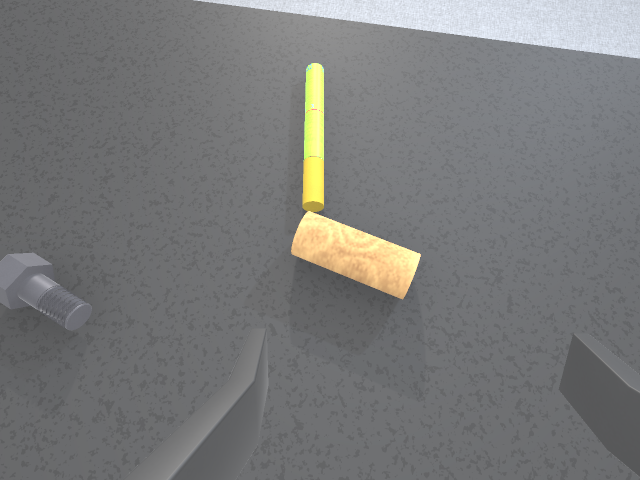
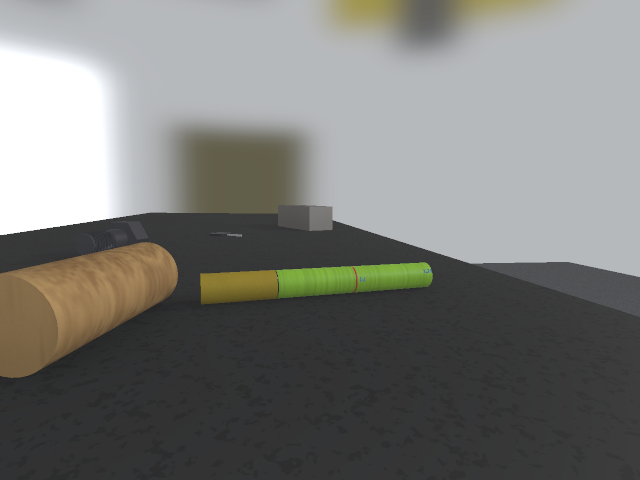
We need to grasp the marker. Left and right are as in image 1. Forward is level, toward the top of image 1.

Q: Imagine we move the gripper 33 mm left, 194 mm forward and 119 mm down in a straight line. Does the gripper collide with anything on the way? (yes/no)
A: no
